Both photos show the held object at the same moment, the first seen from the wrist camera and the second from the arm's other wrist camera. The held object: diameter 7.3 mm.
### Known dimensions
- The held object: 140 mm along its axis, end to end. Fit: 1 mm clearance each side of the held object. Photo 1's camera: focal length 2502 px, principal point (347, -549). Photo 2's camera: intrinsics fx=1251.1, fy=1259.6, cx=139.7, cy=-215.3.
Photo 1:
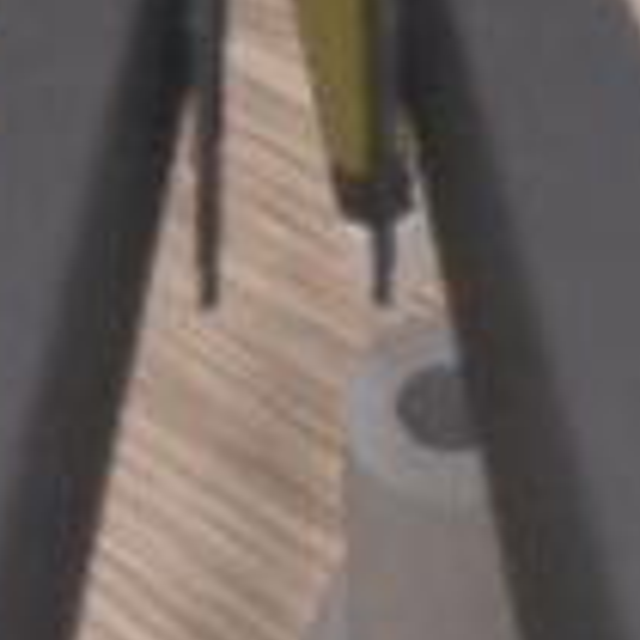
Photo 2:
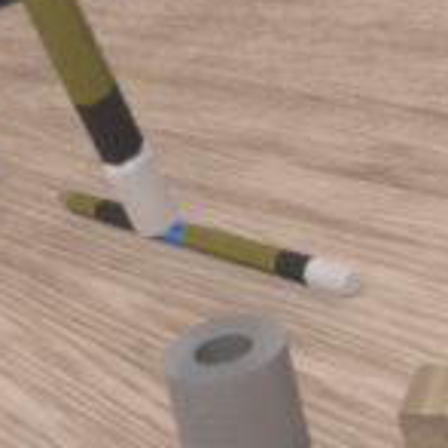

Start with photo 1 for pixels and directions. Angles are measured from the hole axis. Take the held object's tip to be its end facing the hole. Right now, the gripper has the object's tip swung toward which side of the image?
Right
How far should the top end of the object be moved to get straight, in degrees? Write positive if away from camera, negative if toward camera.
+18.2°
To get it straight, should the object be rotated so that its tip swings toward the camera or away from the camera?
Toward the camera
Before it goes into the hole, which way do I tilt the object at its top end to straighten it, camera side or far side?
Far side
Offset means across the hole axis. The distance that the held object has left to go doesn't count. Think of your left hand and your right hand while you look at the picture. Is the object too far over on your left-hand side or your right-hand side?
It's too far over on the left-hand side.
